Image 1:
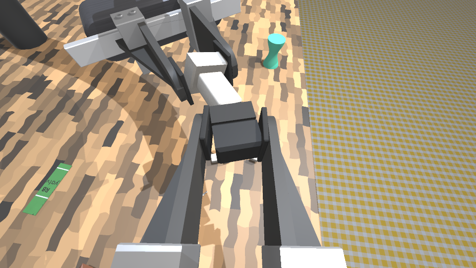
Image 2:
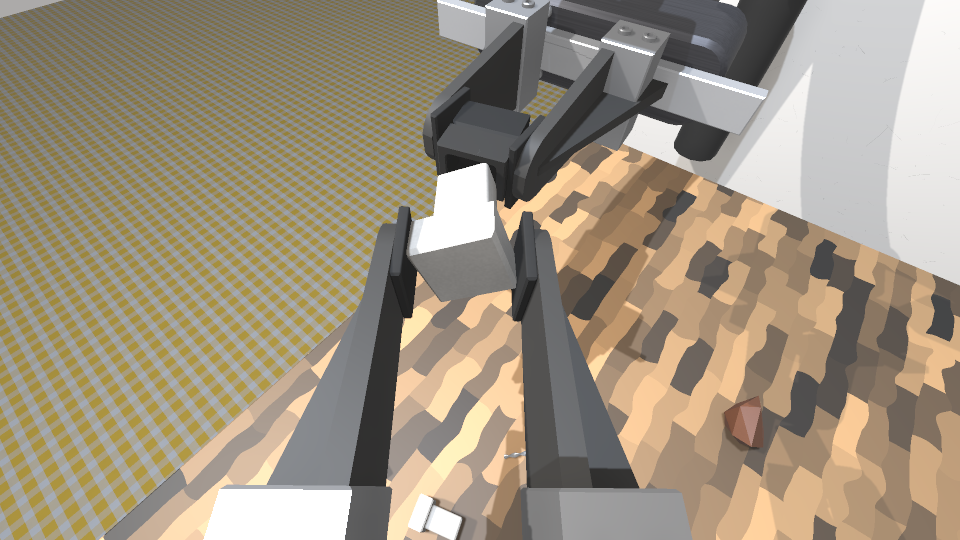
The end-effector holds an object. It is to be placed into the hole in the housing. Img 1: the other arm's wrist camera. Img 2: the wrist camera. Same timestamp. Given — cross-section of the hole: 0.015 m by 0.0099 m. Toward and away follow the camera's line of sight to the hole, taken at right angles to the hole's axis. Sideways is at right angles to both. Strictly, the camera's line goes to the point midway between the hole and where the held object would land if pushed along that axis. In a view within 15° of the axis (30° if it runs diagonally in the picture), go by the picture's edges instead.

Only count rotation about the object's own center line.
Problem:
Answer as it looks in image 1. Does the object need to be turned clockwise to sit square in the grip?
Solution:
No
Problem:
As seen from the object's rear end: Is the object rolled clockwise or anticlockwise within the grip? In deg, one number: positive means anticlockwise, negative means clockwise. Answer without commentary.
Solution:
21
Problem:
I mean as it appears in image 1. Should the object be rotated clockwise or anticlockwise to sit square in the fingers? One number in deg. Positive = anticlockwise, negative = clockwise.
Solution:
21
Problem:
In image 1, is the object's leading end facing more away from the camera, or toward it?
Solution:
Toward
